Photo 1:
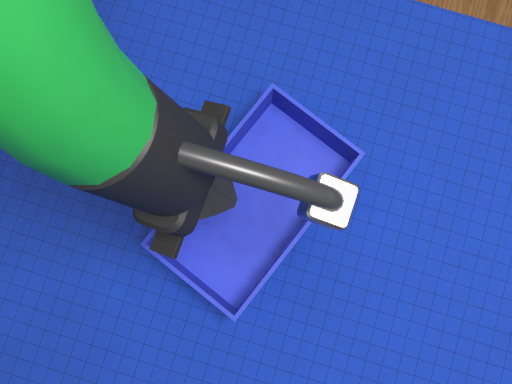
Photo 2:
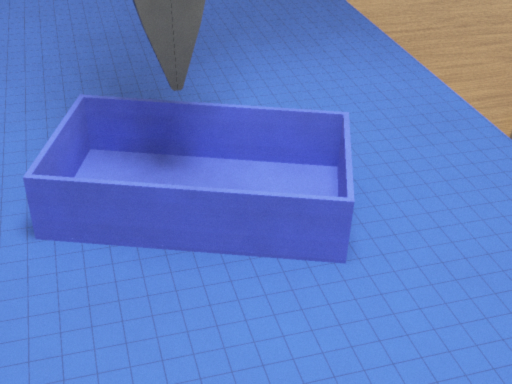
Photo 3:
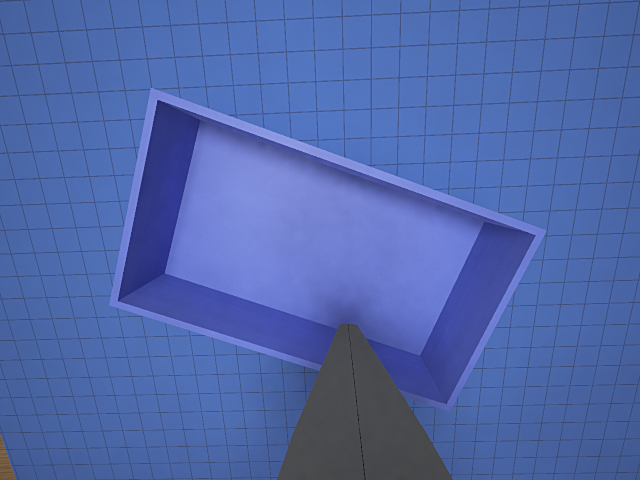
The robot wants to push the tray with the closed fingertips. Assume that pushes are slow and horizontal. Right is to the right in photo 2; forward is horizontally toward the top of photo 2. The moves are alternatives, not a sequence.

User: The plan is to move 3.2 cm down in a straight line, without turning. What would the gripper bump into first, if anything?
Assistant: Nothing

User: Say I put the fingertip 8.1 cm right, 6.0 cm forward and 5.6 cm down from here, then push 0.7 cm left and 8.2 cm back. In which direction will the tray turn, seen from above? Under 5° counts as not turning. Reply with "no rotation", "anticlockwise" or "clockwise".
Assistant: clockwise

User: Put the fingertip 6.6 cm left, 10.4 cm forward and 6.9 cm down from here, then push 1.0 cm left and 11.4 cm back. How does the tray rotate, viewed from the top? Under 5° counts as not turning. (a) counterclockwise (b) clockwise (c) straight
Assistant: a

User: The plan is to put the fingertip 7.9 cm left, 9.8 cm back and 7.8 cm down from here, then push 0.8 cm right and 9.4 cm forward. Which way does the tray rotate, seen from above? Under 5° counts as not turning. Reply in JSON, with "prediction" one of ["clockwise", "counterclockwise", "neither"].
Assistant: {"prediction": "clockwise"}

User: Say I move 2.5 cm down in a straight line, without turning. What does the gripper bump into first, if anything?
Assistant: Nothing

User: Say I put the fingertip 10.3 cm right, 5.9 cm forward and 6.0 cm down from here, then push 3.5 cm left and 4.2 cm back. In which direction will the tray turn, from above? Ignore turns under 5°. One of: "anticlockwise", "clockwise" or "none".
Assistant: clockwise

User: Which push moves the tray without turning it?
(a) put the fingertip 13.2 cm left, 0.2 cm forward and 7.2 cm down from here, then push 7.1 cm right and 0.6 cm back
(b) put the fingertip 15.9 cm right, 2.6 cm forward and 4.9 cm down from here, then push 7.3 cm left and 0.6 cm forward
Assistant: (a)

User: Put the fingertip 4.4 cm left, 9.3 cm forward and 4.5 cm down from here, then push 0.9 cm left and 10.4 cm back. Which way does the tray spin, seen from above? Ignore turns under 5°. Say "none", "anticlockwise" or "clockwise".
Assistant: anticlockwise

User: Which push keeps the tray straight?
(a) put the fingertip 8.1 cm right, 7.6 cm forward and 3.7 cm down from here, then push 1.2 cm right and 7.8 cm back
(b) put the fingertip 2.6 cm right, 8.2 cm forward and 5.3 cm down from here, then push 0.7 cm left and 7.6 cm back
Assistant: (b)

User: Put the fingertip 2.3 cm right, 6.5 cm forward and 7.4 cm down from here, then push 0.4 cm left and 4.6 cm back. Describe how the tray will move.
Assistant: It slides along with almost no turn.
